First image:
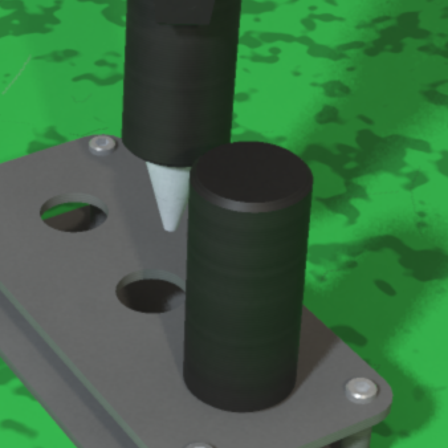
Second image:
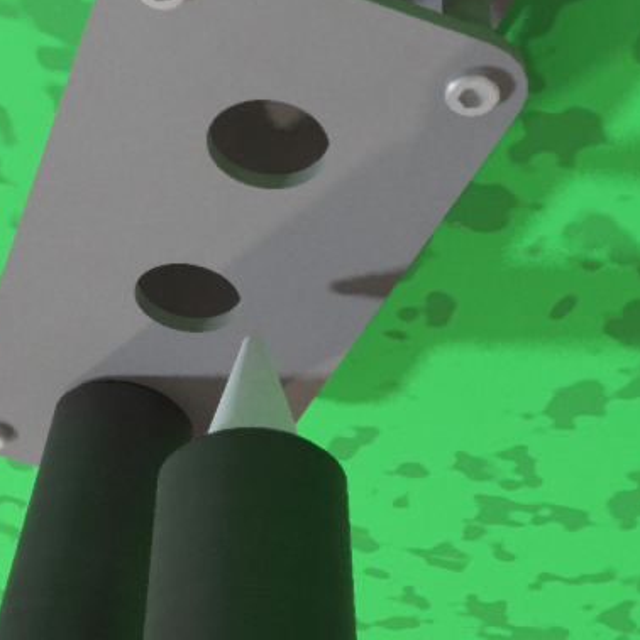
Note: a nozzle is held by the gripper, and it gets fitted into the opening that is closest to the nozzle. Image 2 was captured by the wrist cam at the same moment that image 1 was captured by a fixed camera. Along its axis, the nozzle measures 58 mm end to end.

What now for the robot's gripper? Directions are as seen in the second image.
Swing the nozzle's back end 5° to the left and 3° away from the viewer, pivoting on its leading end. Shift the nozzle 8.4 mm to the left and 4.0 mm away from the viewer. Then slide it straight in.
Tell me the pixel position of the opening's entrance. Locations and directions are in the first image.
[151, 291]
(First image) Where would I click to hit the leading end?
[170, 227]
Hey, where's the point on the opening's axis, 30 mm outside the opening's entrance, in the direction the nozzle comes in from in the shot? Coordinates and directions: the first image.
[154, 146]
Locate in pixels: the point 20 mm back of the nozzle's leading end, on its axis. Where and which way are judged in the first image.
[176, 125]
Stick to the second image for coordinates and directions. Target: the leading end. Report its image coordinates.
[254, 341]
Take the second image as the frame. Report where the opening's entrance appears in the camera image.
[187, 298]
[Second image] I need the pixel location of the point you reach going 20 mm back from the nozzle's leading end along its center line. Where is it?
[252, 510]
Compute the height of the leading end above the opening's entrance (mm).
7.4 mm
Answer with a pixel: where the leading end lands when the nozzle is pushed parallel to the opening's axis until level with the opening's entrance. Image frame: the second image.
[261, 289]
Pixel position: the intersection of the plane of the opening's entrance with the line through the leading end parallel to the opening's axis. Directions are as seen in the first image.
[169, 261]
